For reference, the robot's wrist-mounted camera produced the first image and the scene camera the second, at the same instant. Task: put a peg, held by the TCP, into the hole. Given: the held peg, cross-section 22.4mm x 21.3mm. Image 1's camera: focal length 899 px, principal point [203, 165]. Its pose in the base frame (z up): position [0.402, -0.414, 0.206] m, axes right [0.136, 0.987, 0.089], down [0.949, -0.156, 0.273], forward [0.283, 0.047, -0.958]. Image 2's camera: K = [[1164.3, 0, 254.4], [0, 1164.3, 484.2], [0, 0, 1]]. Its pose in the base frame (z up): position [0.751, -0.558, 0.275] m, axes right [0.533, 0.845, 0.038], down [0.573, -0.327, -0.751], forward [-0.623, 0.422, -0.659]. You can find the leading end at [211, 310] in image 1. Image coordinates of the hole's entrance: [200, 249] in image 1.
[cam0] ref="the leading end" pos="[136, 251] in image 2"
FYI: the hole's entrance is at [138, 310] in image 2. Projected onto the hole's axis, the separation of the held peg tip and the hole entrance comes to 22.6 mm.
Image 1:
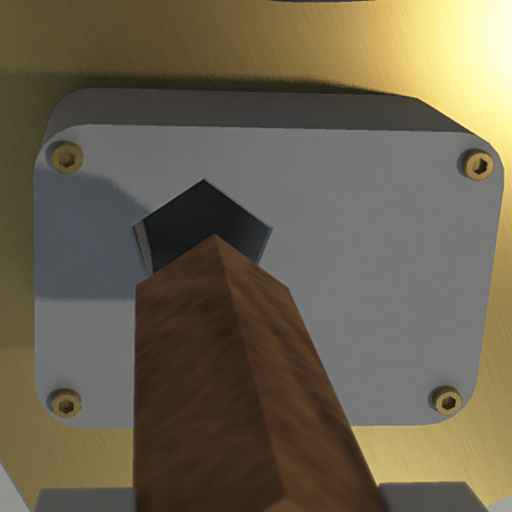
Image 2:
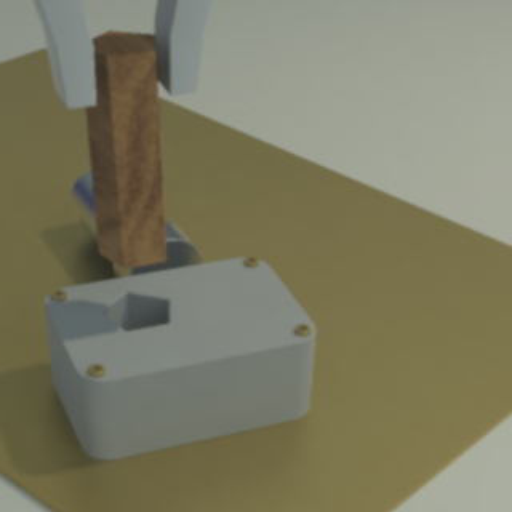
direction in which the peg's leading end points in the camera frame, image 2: [0.00, 0.78, 0.63]
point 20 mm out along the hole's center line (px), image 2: [136, 257]
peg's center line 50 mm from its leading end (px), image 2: [125, 95]
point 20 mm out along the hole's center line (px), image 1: [212, 297]
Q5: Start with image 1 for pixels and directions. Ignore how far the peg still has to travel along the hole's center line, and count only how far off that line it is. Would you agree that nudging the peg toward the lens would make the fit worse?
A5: No
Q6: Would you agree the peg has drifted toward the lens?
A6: No
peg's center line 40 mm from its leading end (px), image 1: [241, 457]
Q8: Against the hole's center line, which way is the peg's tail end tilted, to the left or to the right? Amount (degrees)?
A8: left, 1°
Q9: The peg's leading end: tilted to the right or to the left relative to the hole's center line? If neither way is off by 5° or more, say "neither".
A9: neither
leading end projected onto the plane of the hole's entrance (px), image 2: [138, 312]
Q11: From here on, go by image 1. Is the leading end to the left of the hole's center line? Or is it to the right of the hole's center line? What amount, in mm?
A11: left, 0.5 mm
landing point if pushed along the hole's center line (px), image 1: [198, 253]
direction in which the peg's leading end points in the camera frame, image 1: [-0.07, -0.23, 0.97]
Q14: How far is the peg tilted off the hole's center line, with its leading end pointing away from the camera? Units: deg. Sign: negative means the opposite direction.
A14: 3
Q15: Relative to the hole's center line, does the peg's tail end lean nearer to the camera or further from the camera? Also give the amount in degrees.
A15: nearer, 3°
